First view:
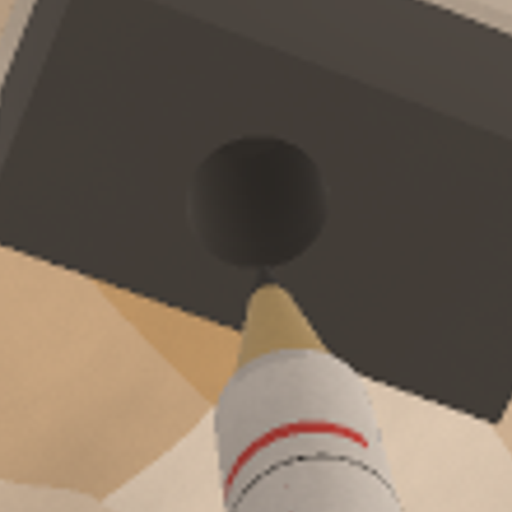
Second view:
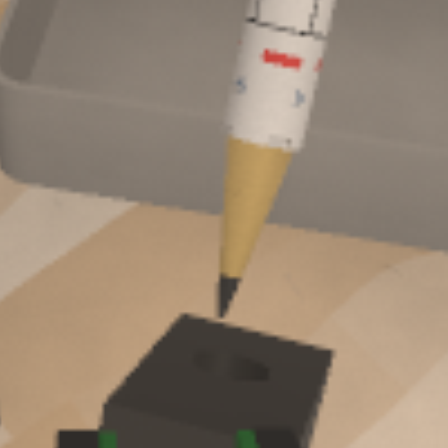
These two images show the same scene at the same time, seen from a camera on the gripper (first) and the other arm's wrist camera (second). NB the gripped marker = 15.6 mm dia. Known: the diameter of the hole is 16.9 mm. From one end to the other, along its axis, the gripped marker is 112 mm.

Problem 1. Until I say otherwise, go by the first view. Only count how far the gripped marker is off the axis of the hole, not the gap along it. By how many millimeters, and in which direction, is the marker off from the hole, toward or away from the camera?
4.5 mm away from the camera
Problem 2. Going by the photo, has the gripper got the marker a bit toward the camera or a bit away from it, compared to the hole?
A bit away from the camera, 4.5 mm.
